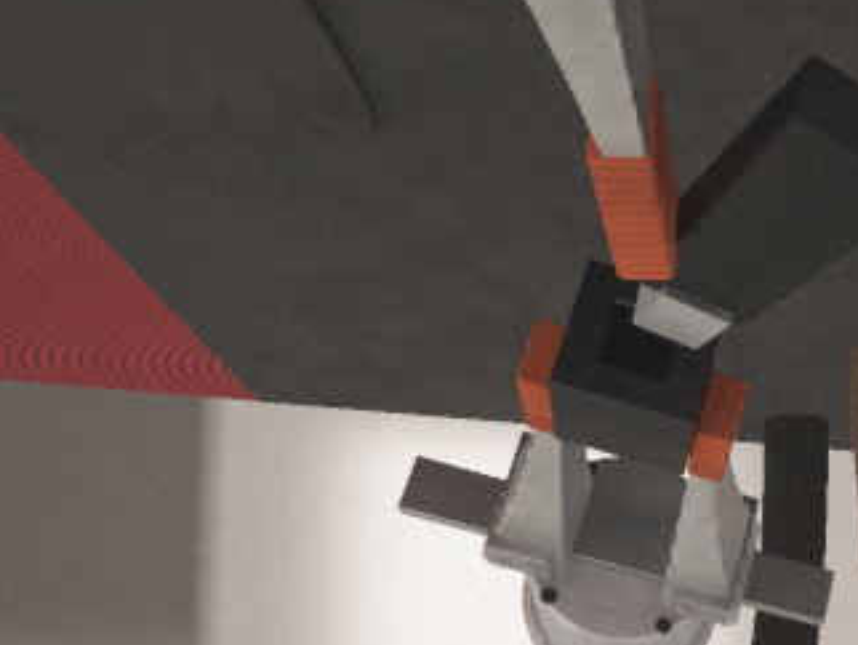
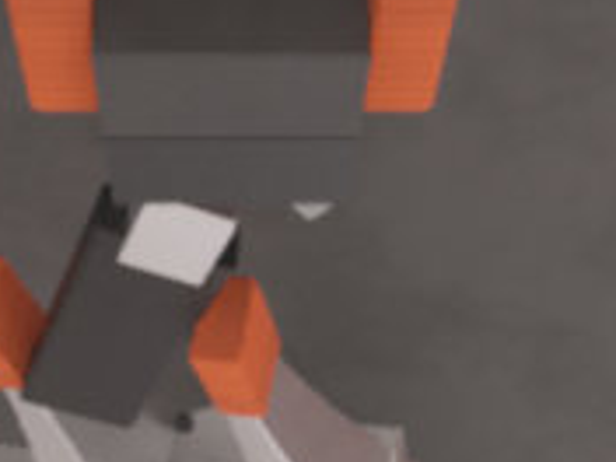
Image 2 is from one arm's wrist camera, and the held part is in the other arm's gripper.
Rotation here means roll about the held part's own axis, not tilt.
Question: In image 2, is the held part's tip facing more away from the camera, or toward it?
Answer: toward

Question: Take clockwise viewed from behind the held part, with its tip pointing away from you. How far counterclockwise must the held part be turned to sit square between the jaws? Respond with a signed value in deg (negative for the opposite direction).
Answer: 11

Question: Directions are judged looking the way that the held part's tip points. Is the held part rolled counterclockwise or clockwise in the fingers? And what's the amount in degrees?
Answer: clockwise, 11 deg
